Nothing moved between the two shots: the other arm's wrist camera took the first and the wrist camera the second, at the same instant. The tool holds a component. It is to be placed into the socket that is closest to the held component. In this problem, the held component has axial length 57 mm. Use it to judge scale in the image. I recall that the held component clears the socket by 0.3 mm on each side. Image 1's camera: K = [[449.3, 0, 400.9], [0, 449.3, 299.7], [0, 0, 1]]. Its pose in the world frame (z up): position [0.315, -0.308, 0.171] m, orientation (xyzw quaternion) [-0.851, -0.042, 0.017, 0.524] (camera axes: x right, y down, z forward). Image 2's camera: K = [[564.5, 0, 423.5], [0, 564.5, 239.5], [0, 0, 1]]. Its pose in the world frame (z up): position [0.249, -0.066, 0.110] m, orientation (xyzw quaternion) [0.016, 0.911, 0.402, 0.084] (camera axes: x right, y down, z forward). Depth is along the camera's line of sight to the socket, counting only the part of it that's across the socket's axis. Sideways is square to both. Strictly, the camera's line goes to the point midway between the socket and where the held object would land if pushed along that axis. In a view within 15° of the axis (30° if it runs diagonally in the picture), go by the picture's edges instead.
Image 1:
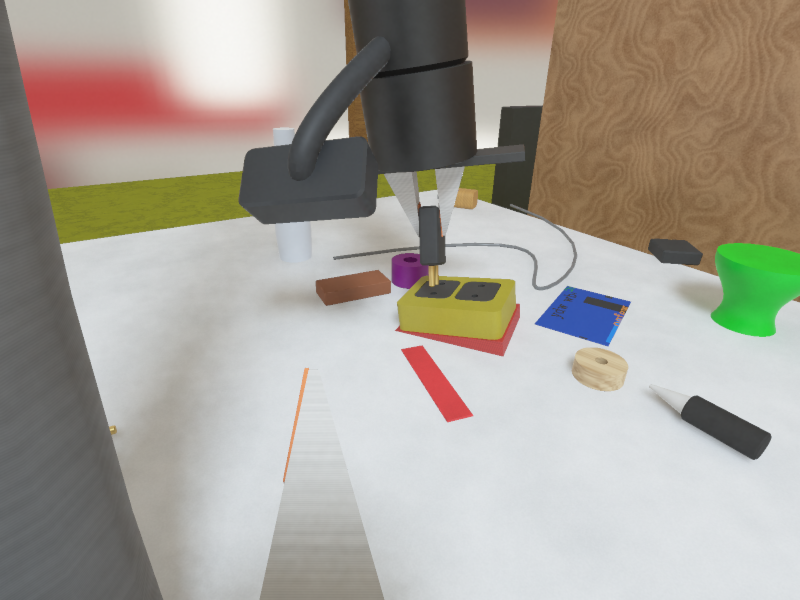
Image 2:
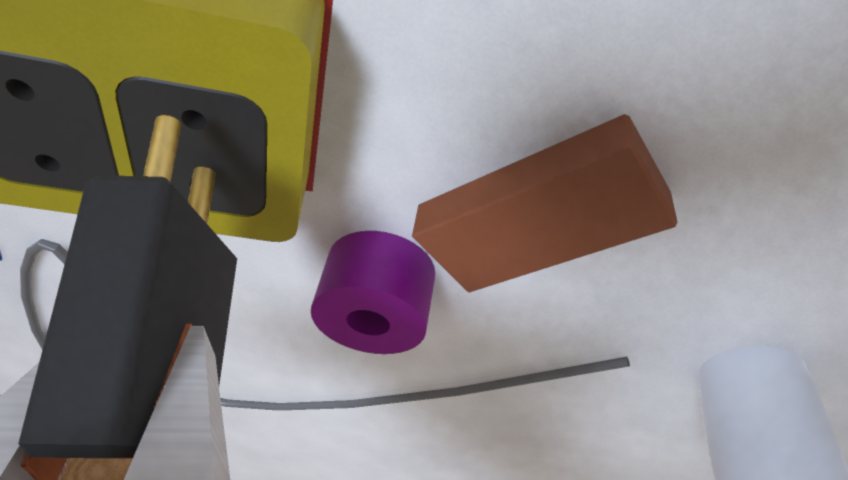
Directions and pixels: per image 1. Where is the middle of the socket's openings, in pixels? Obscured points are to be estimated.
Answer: (437, 288)

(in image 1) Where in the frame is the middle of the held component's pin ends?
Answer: (434, 285)

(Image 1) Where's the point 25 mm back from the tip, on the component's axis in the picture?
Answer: (433, 252)

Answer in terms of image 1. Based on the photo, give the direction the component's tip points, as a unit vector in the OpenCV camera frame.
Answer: [0.03, 1.00, 0.09]

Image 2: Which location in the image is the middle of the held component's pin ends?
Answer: (188, 146)

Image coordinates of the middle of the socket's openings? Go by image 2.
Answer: (197, 155)

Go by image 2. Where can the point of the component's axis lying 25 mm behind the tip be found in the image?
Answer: (165, 267)

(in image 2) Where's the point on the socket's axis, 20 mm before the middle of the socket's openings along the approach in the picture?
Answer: (170, 225)

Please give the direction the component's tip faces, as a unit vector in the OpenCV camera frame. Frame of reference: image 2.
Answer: [0.01, -0.93, 0.36]

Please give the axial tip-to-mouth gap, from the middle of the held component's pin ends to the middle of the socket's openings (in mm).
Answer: 5

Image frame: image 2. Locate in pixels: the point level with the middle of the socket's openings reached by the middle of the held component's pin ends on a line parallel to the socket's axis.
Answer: (195, 130)

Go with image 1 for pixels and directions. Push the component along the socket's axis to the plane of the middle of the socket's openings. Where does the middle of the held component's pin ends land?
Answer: (434, 291)

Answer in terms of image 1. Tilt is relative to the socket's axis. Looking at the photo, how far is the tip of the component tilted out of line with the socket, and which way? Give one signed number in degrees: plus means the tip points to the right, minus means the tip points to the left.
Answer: -4°

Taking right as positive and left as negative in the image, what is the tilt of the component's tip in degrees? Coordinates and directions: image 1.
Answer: -4°

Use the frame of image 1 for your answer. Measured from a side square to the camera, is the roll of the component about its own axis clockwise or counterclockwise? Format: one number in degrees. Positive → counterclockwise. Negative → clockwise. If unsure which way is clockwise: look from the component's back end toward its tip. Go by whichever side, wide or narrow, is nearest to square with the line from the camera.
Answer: -9

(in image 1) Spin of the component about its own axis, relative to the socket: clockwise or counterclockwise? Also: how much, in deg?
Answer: 12° counterclockwise

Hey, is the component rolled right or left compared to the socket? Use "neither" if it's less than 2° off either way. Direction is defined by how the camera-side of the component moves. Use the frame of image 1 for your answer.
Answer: right

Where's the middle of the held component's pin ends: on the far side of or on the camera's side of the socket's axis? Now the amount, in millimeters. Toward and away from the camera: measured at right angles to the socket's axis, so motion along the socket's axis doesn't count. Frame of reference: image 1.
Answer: 6 mm to the camera's side

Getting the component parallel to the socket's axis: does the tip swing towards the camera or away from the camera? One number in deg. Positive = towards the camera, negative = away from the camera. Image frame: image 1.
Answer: -19

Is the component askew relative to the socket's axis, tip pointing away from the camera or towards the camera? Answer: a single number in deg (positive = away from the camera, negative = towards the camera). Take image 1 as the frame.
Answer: -19

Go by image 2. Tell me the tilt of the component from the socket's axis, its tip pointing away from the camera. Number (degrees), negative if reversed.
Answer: -17

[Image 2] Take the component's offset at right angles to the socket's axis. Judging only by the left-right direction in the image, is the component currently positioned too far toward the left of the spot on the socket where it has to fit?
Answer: Yes

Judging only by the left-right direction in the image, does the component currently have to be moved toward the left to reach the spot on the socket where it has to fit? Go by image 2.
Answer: No
